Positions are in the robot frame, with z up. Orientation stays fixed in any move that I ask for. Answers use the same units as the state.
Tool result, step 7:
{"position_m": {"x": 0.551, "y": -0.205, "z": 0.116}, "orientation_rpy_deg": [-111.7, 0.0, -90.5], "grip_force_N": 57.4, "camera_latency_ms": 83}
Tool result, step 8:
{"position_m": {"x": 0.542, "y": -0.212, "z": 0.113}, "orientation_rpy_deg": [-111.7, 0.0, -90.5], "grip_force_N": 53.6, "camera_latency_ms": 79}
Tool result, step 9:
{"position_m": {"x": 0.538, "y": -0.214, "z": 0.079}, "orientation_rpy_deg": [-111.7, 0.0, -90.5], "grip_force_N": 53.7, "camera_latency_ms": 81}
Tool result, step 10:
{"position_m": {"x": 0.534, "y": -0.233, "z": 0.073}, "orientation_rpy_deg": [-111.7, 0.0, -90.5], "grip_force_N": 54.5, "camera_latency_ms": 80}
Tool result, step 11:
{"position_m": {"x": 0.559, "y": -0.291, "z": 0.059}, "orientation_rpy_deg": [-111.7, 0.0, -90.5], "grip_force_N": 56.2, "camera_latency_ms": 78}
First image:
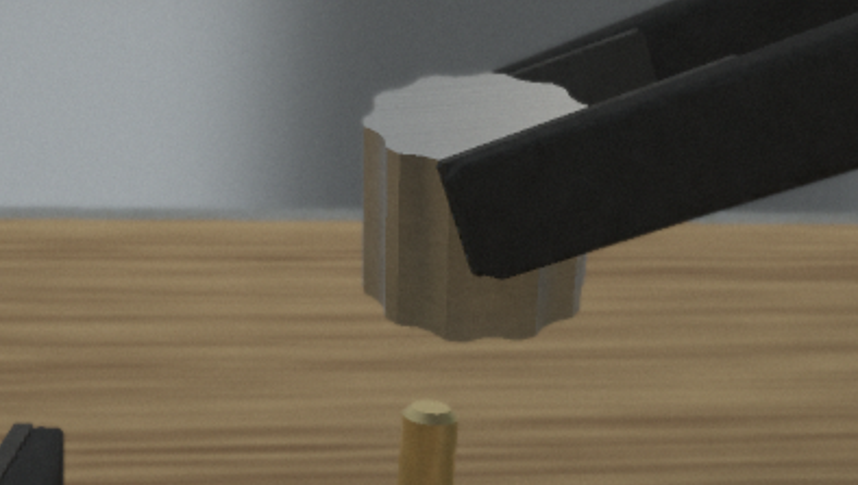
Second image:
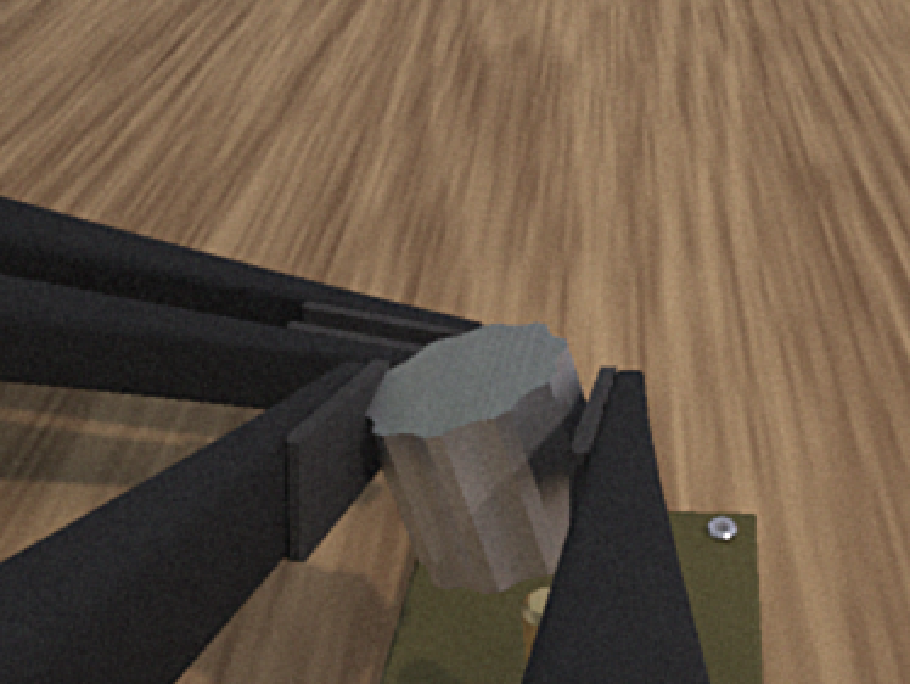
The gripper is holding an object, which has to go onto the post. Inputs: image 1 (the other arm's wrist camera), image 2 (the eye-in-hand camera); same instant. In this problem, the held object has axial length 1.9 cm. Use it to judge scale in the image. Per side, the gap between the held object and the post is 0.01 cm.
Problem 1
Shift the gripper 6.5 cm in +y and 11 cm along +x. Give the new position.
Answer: {"x": 0.669, "y": -0.226, "z": 0.059}

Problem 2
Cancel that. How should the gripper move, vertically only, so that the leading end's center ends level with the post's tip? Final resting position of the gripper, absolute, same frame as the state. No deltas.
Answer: {"x": 0.559, "y": -0.291, "z": 0.045}
